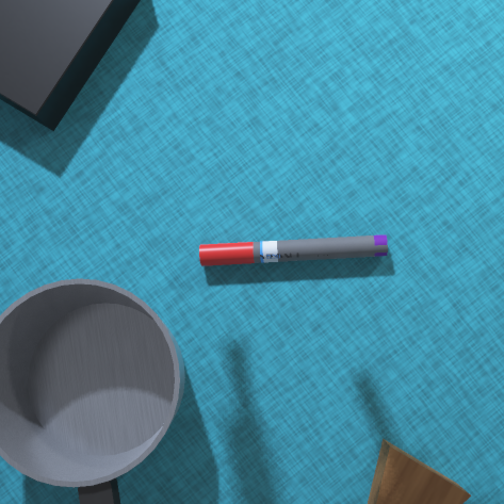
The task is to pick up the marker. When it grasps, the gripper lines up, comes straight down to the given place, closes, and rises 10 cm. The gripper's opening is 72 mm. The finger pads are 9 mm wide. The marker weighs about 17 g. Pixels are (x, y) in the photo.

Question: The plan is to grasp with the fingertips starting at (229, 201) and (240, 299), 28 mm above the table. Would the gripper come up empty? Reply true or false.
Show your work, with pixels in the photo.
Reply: Way in: clear.
Between the pads: nothing. They close 12 mm short of it.
Answer: true
